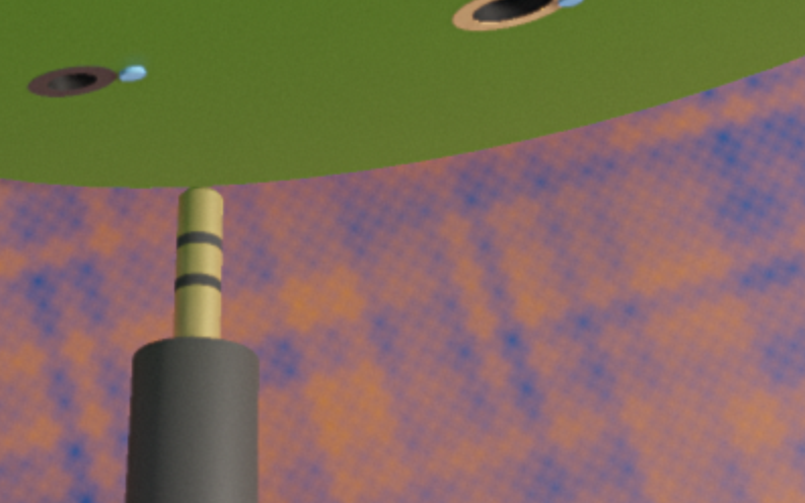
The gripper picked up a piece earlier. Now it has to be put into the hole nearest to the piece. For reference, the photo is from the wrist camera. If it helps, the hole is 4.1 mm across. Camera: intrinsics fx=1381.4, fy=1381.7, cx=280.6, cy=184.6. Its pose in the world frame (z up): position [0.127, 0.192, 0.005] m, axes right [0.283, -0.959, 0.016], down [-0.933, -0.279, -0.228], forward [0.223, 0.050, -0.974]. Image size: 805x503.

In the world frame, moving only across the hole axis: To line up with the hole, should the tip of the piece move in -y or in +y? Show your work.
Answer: Move right ≈ -8.6 mm, along [0.45, -0.89, -0.04]
Move away from the camera ≈ 1.2 mm, along [-0.02, 0.04, -1.00]
y: -8.6 × -0.89 + 1.2 × 0.04 = 7.7 mm
Final answer: +y

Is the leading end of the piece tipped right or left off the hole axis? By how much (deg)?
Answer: 11° right

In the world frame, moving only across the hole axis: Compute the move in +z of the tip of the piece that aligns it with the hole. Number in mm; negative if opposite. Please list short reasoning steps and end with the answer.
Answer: Move right ≈ -8.6 mm, along [0.45, -0.89, -0.04]
Move away from the camera ≈ 1.2 mm, along [-0.02, 0.04, -1.00]
z: -8.6 × -0.04 + 1.2 × -1.0 = -0.9 mm
Final answer: -0.9

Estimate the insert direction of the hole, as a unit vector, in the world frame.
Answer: [0.89, 0.45, 0.00]

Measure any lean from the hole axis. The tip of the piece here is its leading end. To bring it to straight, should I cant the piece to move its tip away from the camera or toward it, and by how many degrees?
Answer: Tip toward the camera, 16°

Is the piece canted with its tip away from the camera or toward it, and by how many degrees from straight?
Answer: Tip away from the camera, 16°

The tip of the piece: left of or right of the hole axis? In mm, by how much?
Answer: 8.6 mm right

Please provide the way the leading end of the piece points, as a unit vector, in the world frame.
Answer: [0.92, 0.27, -0.27]

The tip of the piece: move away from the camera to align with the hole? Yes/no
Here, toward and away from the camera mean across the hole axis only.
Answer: Yes

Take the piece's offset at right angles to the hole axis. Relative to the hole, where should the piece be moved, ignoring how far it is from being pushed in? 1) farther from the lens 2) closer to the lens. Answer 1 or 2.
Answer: 1

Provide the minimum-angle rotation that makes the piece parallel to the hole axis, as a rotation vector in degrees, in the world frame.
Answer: [7, -14, 10]

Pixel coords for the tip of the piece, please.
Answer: (200, 193)

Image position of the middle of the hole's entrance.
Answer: (72, 81)

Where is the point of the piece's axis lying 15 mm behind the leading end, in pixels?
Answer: (195, 373)

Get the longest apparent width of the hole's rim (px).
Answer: 51

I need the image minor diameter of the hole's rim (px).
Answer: 16

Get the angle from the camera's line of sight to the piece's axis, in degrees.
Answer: 61

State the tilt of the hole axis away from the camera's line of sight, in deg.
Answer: 72

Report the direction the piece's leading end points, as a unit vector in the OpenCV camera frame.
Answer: [0.00, -0.87, 0.48]

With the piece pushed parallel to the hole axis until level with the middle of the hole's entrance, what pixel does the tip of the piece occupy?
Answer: (177, 60)

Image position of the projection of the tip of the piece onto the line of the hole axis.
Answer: (93, 215)

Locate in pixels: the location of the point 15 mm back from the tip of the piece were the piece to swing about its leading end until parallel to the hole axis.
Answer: (233, 382)
